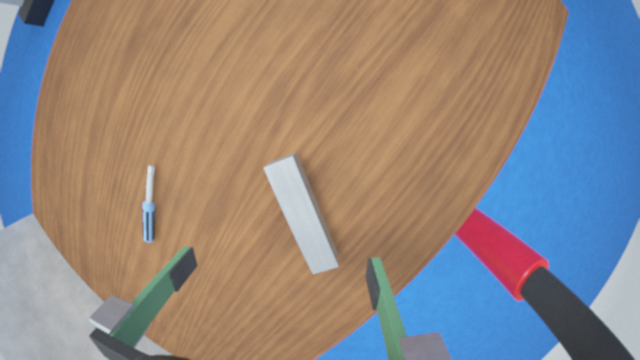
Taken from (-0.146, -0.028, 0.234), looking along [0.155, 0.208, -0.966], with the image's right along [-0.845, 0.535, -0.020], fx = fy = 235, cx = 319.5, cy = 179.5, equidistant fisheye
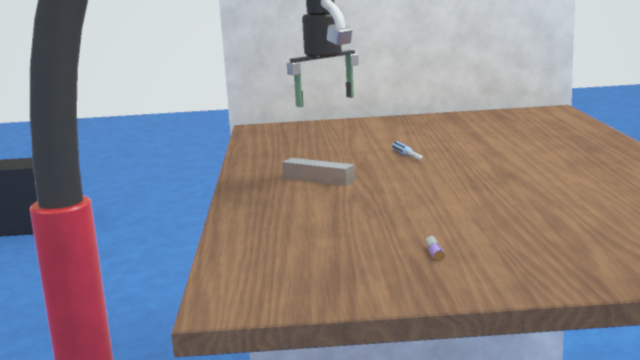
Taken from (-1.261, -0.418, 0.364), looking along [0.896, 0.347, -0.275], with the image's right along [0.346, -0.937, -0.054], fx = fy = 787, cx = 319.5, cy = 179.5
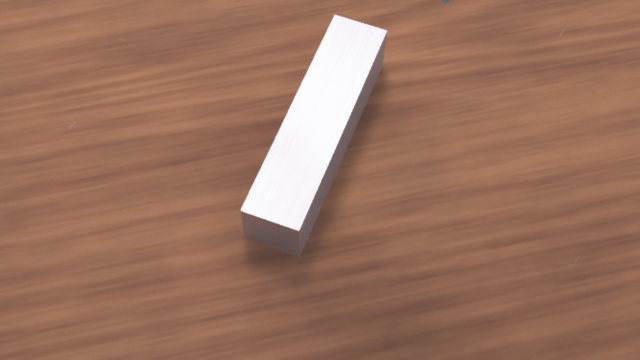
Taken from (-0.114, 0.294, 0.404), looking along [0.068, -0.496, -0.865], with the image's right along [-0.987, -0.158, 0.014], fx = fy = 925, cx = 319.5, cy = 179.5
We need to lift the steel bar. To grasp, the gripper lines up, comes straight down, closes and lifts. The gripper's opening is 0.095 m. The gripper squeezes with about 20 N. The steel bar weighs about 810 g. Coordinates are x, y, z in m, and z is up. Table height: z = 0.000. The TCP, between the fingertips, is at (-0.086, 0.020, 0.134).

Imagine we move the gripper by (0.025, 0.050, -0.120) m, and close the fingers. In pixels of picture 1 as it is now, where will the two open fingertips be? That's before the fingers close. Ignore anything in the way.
(262, 240) and (349, 243)

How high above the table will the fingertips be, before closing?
0.014 m

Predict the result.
It swings in the fingers, since they grip too far from its center of mass.

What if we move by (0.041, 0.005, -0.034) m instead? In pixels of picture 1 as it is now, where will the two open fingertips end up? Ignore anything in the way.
(188, 257) and (309, 269)

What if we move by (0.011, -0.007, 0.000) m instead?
(178, 253) and (342, 268)

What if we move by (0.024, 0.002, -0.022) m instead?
(191, 254) and (328, 266)

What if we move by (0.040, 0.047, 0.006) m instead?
(205, 330) and (343, 345)

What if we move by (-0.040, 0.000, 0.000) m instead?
(244, 227) and (432, 229)

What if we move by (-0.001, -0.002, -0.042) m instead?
(222, 222) and (357, 228)

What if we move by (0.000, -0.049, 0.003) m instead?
(142, 188) and (315, 195)

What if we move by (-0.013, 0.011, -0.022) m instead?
(234, 243) and (386, 248)
